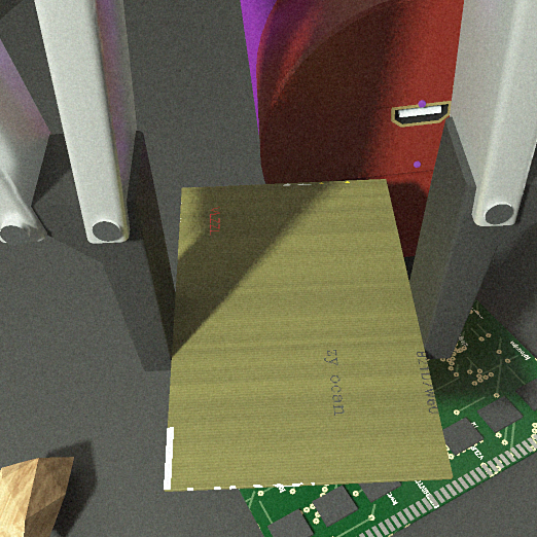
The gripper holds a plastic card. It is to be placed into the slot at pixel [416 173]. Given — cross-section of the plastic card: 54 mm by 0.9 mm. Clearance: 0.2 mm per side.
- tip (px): x=283, y=184
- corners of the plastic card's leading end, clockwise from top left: x=187, y=187, x=380, y=178, x=380, y=181, x=187, y=189
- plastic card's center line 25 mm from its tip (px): x=289, y=251
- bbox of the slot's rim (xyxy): [327, 161, 506, 185]
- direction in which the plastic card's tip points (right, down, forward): [-0.03, -0.79, 0.62]
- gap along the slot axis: 17.7 mm
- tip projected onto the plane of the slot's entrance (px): x=280, y=143
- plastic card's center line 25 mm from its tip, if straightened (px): x=289, y=251
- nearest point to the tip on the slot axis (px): x=427, y=214

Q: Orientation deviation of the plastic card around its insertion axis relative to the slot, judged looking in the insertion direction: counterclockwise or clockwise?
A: clockwise

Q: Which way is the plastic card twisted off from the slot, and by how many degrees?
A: Clockwise, 5°

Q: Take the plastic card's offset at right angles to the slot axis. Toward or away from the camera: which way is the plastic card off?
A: Toward the camera

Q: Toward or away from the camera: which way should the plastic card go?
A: Away from the camera
